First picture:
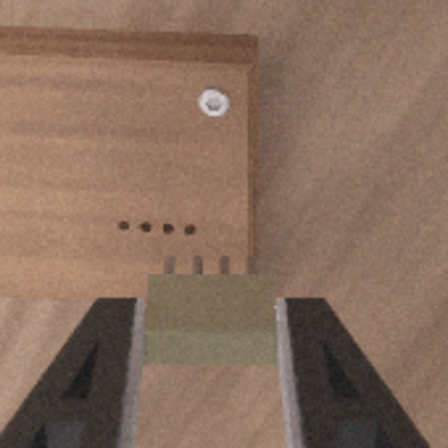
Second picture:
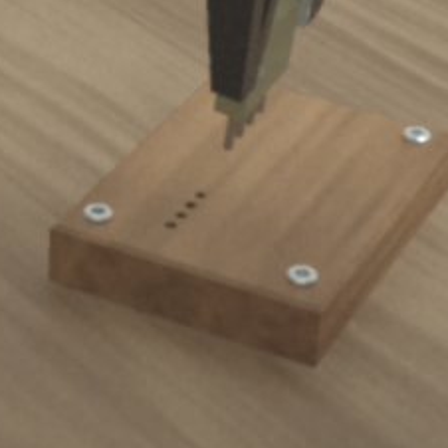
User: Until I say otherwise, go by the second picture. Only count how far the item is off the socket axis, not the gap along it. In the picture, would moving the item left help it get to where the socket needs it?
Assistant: Yes
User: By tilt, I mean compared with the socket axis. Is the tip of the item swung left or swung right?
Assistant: It's swung left.
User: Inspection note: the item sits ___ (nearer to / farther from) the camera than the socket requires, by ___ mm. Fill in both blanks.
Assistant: Nearer to, 15.4 mm
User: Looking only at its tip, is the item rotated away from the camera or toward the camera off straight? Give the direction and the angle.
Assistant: Away from the camera, 9°
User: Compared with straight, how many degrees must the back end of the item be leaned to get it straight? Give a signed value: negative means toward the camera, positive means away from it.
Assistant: +9°
